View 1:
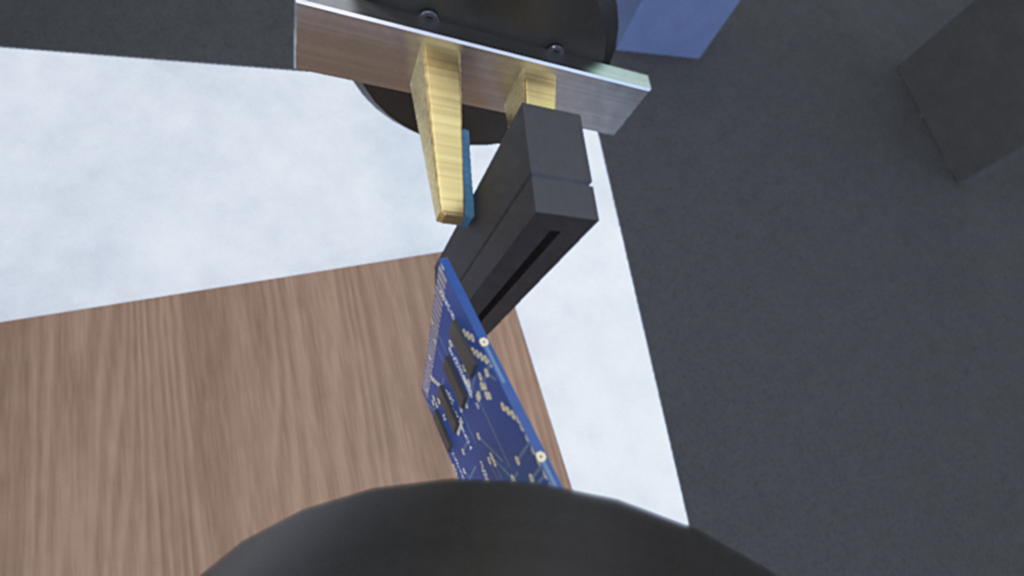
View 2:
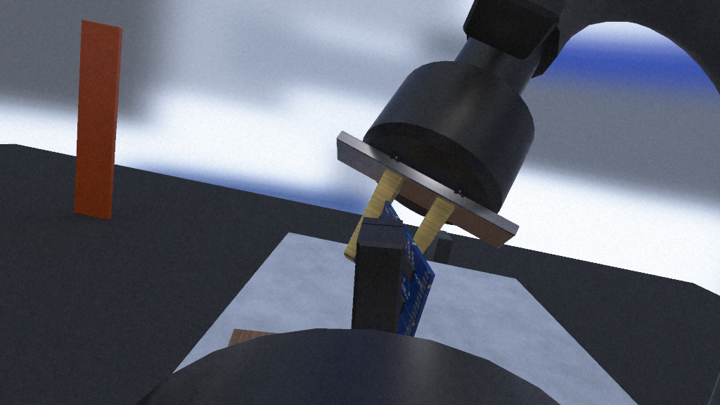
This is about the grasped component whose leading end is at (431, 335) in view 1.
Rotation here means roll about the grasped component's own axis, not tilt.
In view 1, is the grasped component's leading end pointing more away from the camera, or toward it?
Away

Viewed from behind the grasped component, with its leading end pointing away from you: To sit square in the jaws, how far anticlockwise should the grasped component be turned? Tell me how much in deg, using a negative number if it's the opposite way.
14
